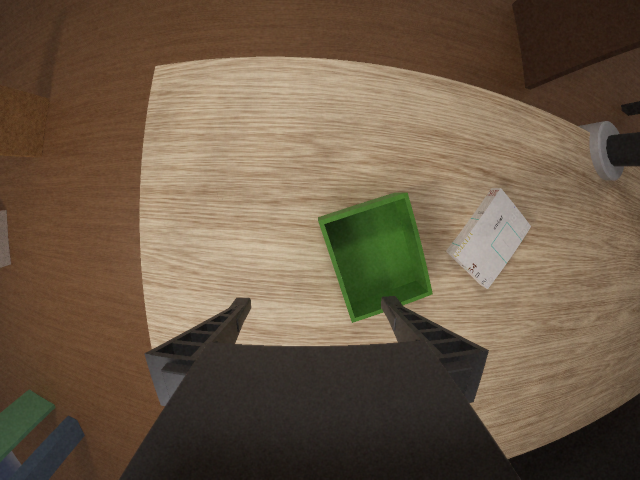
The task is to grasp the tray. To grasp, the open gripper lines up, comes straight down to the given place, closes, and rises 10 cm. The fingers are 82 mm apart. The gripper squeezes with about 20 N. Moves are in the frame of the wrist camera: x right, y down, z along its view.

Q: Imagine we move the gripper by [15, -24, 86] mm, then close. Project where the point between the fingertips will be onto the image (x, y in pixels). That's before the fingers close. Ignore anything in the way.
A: [333, 257]

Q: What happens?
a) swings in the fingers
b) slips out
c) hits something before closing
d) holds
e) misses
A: d

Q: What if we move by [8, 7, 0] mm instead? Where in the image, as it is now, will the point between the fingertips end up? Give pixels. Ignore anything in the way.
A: [329, 314]

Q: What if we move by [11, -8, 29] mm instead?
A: [331, 284]
